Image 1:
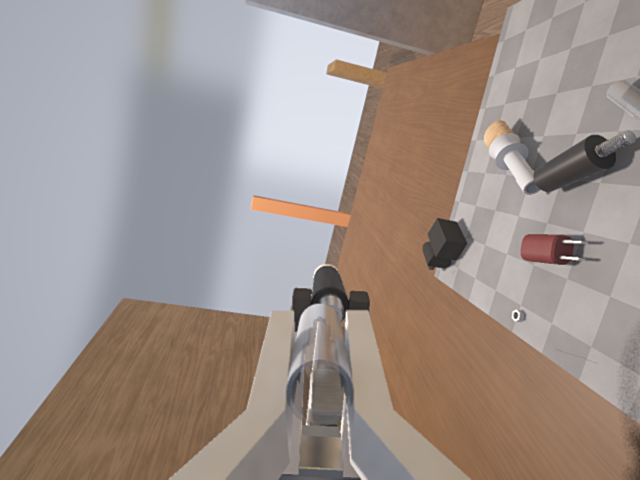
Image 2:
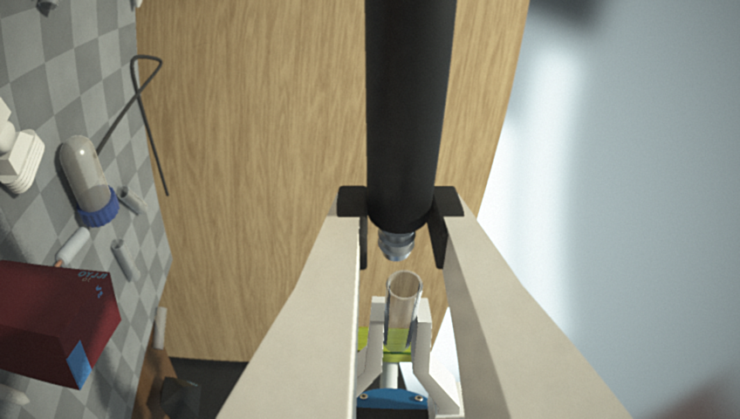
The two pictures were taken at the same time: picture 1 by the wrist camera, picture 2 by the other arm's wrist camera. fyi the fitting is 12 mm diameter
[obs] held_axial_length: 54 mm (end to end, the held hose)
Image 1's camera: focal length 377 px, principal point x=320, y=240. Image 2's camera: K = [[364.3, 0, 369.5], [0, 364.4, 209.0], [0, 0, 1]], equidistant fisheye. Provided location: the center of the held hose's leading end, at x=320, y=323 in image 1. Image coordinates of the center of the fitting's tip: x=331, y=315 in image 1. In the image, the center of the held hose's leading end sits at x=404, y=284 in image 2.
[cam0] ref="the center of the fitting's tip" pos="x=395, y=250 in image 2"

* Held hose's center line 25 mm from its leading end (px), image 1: x=320, y=347
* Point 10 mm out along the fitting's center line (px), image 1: x=332, y=322
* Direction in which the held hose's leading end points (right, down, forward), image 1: [0.00, -0.05, 1.00]
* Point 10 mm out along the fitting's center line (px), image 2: x=394, y=267
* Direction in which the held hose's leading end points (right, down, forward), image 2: [0.00, -0.70, -0.71]
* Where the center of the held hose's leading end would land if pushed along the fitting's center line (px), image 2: x=409, y=241
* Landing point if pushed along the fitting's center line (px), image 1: x=320, y=306
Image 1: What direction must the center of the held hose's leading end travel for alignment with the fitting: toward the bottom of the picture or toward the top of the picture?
Down
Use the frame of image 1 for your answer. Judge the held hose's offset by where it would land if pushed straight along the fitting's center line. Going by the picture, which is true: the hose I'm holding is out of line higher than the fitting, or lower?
higher
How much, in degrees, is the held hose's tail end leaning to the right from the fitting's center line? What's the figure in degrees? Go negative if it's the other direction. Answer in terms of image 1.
0
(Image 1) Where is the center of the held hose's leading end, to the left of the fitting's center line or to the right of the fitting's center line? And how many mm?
4.8 mm left
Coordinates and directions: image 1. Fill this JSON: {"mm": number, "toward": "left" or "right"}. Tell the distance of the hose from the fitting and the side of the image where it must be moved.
{"mm": 4.8, "toward": "right"}
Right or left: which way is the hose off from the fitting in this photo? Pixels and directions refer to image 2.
It's off to the right.
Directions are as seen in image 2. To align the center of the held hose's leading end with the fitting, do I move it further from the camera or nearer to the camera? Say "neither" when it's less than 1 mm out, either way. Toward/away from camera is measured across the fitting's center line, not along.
Nearer
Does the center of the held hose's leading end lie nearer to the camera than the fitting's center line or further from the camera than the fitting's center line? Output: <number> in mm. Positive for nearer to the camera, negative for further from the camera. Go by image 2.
-4.3
